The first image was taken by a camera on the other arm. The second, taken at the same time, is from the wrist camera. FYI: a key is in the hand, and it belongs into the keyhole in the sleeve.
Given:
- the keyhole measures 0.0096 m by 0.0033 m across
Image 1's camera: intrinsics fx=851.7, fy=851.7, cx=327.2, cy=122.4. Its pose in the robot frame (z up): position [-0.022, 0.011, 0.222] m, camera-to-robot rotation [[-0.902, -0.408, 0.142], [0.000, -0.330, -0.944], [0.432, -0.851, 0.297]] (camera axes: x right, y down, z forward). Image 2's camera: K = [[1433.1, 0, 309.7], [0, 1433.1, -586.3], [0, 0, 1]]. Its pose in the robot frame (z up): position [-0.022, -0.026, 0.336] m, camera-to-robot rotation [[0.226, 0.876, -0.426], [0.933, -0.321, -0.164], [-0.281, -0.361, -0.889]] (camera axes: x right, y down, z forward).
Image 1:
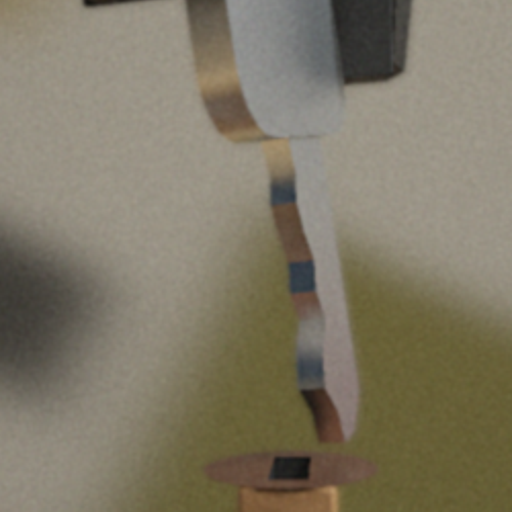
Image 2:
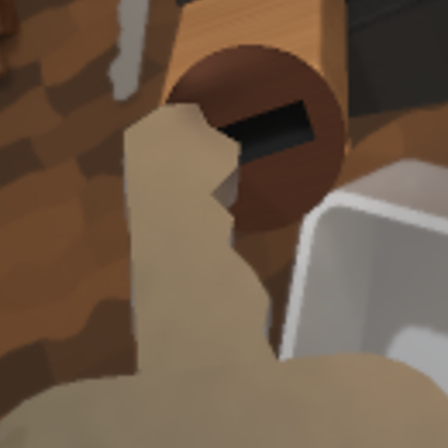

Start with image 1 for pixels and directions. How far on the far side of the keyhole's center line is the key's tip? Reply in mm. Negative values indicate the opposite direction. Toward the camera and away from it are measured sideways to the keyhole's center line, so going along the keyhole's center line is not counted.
+4.5
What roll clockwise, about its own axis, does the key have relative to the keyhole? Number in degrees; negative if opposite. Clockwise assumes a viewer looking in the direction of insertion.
+20.1
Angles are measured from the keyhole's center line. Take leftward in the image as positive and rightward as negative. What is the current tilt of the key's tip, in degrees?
-9.0°
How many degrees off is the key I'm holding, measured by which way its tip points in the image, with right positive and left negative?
9.0°
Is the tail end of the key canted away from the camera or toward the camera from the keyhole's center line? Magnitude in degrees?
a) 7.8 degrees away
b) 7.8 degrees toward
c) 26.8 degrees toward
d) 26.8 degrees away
b
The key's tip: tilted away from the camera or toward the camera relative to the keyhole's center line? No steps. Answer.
away
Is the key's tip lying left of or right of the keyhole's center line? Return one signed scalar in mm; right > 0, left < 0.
+4.0
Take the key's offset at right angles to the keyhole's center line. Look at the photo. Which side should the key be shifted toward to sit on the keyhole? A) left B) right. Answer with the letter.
A
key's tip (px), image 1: (336, 438)
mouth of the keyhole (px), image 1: (290, 468)
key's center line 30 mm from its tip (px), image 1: (286, 111)
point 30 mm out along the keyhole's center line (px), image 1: (293, 121)
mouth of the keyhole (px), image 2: (251, 138)
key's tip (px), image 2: (179, 119)
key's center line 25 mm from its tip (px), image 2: (210, 362)
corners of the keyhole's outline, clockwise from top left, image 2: (187, 137), (302, 99), (316, 139), (201, 177)
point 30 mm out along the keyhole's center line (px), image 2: (223, 403)
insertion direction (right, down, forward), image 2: [0.01, 0.00, 1.00]
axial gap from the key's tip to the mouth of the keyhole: 1.7 mm
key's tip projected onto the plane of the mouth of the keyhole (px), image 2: (181, 109)
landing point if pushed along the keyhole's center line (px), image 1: (336, 457)
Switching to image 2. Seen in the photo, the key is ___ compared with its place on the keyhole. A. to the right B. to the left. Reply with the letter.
B
